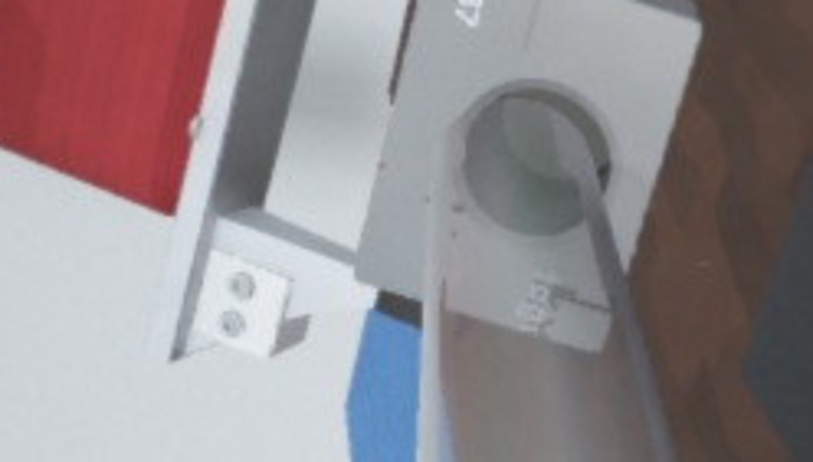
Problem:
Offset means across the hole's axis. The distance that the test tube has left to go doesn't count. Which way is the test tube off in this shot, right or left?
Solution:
It's off to the left.
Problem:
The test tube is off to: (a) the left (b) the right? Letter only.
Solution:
a
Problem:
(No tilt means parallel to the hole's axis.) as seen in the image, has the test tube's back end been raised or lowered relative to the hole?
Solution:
it's been lowered.
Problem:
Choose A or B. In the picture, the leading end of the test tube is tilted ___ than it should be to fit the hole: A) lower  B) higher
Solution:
B
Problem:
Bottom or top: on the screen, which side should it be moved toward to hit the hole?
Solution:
bottom
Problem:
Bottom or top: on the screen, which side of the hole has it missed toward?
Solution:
top
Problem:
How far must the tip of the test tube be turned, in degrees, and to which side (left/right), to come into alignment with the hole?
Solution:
8.3 degrees, right
